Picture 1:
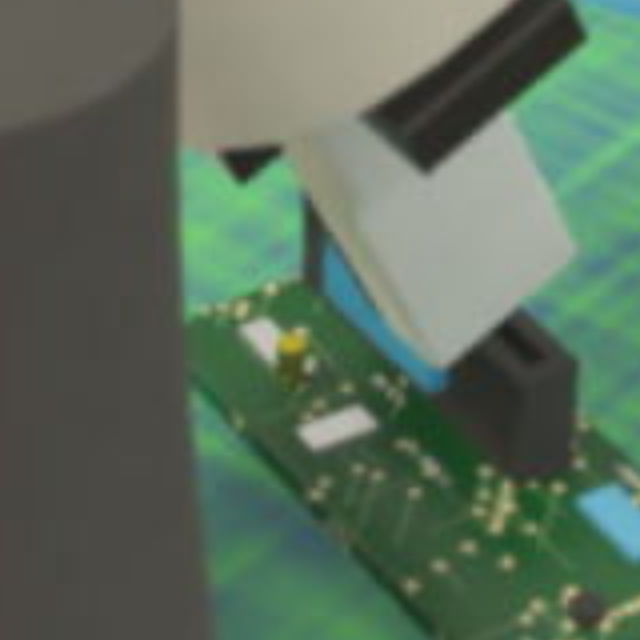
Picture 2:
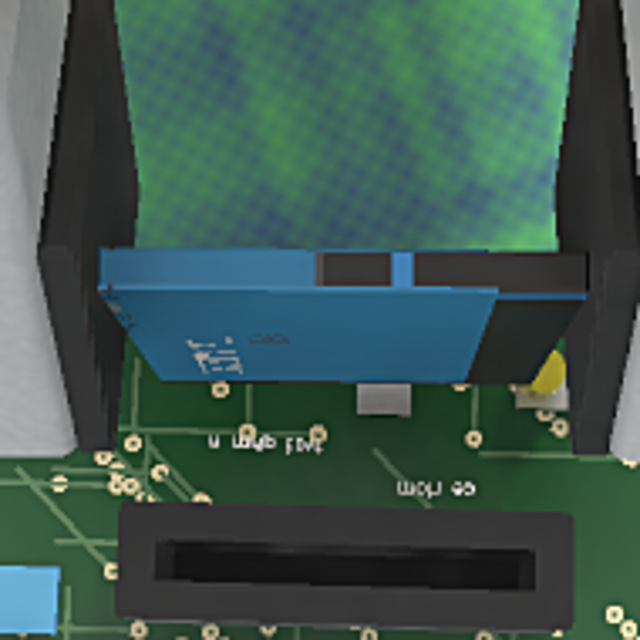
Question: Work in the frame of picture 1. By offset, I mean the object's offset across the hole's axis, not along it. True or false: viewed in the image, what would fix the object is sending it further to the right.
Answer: True
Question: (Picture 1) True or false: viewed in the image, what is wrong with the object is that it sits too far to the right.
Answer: False
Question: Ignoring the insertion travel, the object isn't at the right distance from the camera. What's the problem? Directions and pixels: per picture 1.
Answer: It's too close to the camera.
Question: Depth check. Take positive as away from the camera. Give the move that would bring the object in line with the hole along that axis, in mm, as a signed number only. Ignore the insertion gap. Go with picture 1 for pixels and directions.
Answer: +7.3
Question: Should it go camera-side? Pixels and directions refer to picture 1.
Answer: No.
